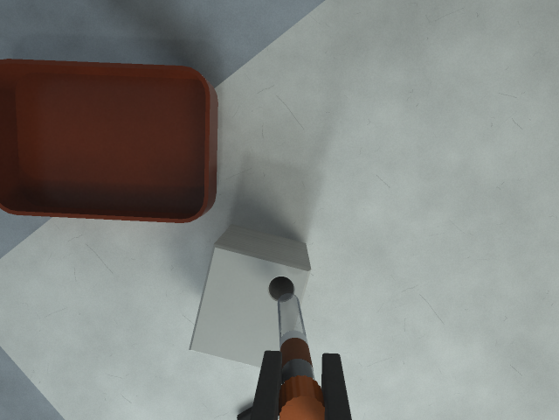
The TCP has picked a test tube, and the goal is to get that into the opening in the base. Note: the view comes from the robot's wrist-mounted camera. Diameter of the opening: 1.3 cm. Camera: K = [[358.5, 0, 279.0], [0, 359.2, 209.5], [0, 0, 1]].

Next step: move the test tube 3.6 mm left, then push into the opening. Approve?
Not yet. Tilt the test tube's tail end 3° left, pivoting on its leading end. Then make that move, and slide it straight in.
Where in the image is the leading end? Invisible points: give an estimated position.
(288, 302)
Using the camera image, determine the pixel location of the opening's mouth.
(281, 288)
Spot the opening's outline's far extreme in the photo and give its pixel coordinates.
(280, 301)
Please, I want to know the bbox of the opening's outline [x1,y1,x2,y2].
[268, 276, 293, 300]
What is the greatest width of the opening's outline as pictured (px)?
25 px
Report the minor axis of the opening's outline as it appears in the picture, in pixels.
24 px
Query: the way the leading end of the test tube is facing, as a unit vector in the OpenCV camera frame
[-0.03, -0.16, 0.99]
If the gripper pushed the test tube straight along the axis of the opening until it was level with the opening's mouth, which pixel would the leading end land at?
(288, 290)
